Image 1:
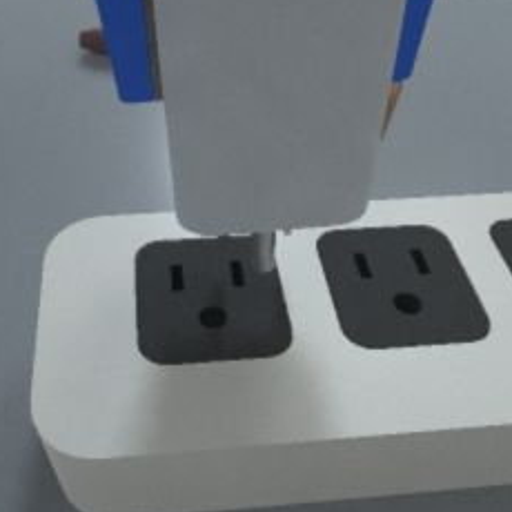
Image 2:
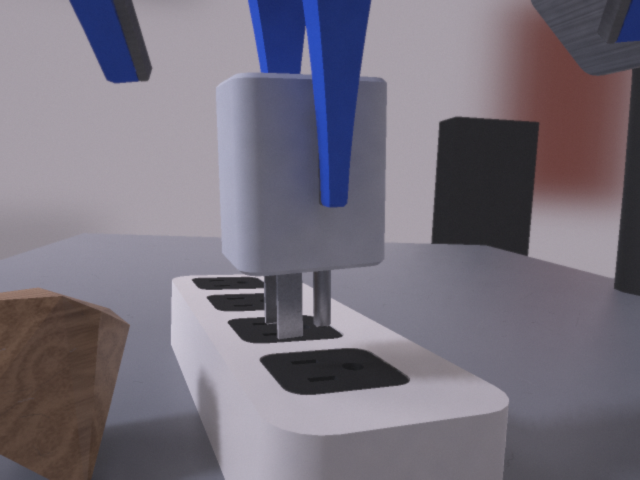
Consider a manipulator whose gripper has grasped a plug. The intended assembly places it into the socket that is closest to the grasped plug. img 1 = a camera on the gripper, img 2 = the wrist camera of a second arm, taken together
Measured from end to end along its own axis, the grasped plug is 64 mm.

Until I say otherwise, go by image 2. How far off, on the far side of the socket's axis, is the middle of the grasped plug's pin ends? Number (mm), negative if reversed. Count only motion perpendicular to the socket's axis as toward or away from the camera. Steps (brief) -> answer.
Image 2: leading end at (301, 327), socket at (332, 368)
Image 1: leading end at (258, 245), socket at (209, 294)
Let g be the gap along the axis, d the offset away from image 2's camera, and s the offset to the right in image 2
s ≈ -8.5 mm
In image 2 it looks 10.1 mm out along the axis: 0.95 g + 0.33 d + 0.01 s = 10.1
In image 1 it looks 9.4 mm across the axis (right is positive): 0.97 d - 0.25 s = 9.4
Solving: g = 8.1 mm, d = 7.5 mm
So: 7.5
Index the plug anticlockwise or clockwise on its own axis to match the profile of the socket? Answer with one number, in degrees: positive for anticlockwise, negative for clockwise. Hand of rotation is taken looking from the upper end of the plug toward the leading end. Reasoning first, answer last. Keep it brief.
Across its leading end, its midline runs from (271, 331) to (330, 324)
Matched to the socket, that would run from (272, 331) to (329, 323)
So it's rolled about 2° clockwise
So: 2
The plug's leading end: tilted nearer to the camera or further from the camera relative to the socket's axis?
further
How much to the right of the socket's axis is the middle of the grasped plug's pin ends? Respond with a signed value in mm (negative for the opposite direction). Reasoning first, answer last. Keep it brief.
Leading end at (301, 327), socket at (332, 368)
Gap along the axis ≈ 8.2 mm
Pushed straight in, it lands at (300, 357)
Its miss has a component of 32.2 px to the left
Scale that way ≈ 3.81 px/mm
Offset = 32.2 / 3.81 = 8.5 mm
So: -8.5
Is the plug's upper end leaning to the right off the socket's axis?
no
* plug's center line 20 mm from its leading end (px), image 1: (260, 161)
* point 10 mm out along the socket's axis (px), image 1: (210, 261)
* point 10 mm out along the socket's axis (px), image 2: (333, 330)
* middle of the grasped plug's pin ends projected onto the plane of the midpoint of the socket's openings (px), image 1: (254, 272)
